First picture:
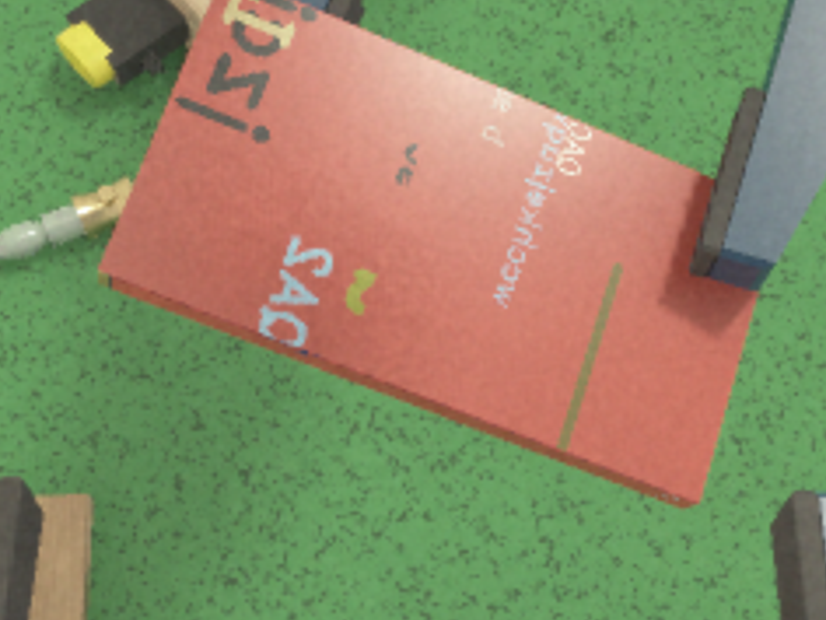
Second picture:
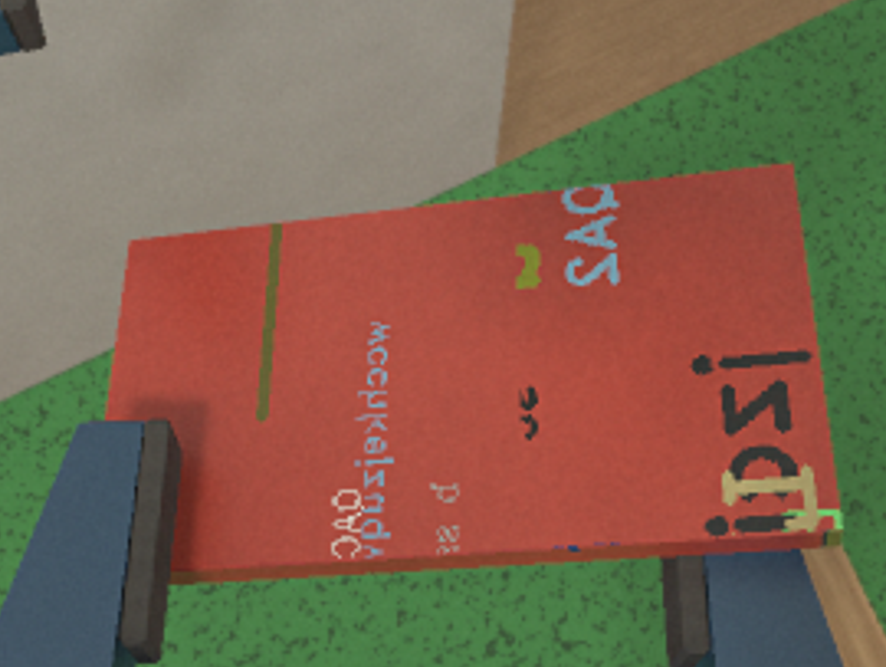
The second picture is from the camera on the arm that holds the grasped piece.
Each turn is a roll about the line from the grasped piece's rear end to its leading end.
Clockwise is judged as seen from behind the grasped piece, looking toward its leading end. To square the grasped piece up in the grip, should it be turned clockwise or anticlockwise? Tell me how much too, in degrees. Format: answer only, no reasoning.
clockwise, 14°
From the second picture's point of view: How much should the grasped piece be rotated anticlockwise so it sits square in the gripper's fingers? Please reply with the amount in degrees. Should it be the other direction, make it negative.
-14
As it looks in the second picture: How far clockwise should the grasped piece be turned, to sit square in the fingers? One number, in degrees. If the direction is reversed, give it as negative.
14
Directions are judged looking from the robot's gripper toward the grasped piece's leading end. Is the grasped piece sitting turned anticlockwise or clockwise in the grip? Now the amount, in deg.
anticlockwise, 14°
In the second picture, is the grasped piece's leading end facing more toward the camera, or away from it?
away
